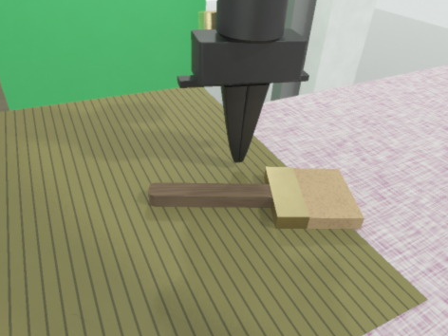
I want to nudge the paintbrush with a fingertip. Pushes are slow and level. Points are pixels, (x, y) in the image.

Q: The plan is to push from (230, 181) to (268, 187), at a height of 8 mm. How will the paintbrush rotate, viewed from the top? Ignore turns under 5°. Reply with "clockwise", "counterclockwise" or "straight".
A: straight
